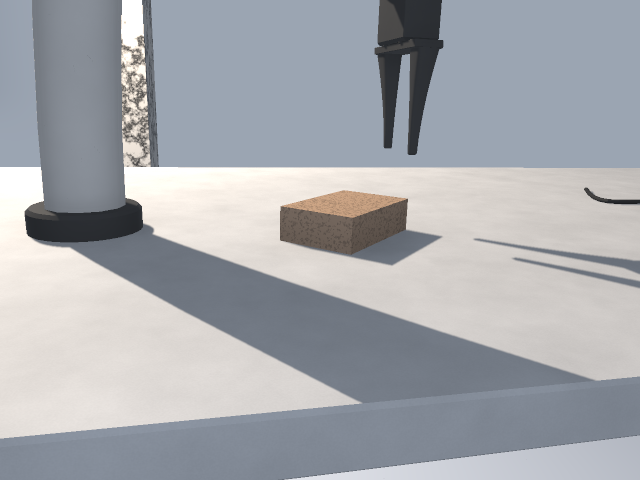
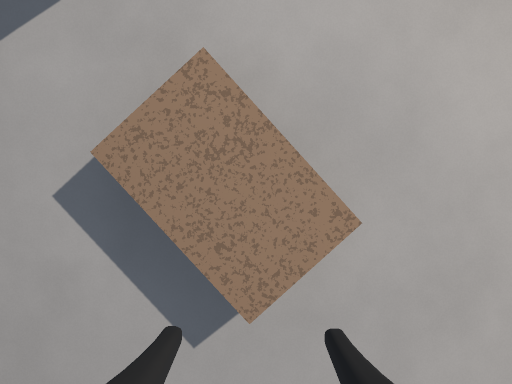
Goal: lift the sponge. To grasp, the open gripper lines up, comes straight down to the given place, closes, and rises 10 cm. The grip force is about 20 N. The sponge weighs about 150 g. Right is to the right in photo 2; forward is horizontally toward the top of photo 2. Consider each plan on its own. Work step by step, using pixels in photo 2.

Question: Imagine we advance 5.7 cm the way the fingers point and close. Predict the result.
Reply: Open fingertips: [202, 289] and [305, 290]
Their height above the table: 1.2 cm
Way in: clear.
The fingers overlap it by 1.6 cm from their tips.
They meet a corner or a slope.
That's too steep for friction to hold.
Answer: It slips out as the fingers close.

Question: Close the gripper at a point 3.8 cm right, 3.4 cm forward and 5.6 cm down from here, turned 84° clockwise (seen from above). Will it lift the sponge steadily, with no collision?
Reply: Open fingertips: [331, 167] and [340, 270]
Their height above the table: 1.4 cm
Way in: clear.
The fingers overlap it by 1.4 cm from their tips.
They meet a corner or a slope.
That's too steep for friction to hold.
Answer: No
